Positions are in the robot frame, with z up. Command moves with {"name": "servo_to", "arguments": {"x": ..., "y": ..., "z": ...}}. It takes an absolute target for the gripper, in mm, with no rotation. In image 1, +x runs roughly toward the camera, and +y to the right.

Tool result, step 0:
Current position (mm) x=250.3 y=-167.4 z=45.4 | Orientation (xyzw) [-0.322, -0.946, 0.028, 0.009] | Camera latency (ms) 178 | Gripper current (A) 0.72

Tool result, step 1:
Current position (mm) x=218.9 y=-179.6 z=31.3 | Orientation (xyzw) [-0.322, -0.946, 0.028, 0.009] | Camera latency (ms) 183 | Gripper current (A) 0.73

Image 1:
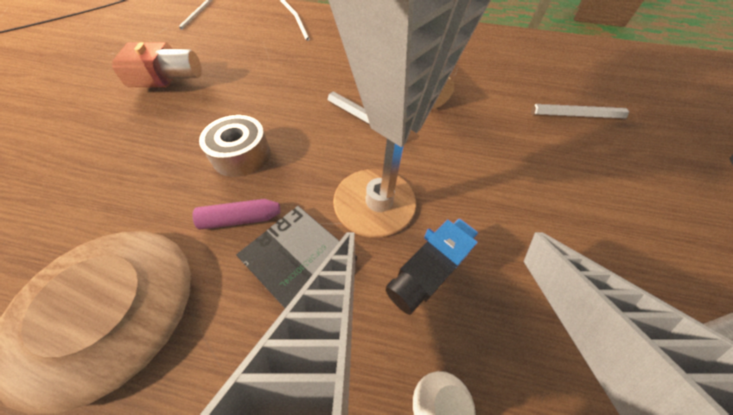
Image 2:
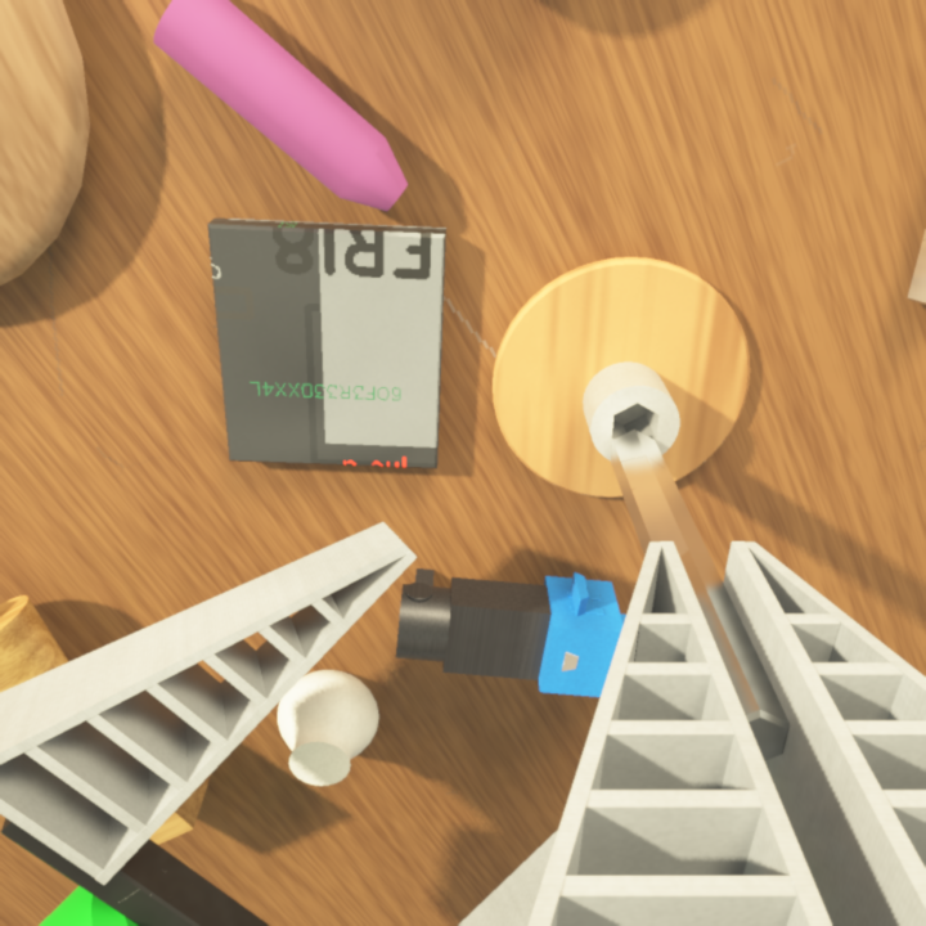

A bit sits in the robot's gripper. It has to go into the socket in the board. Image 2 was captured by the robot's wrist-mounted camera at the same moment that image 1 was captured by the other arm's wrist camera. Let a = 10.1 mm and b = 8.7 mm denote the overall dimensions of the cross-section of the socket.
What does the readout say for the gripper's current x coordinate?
218.9 mm
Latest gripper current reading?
0.73 A
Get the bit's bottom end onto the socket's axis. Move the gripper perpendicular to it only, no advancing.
{"name": "servo_to", "arguments": {"x": 215.8, "y": -183.2, "z": 31.3}}
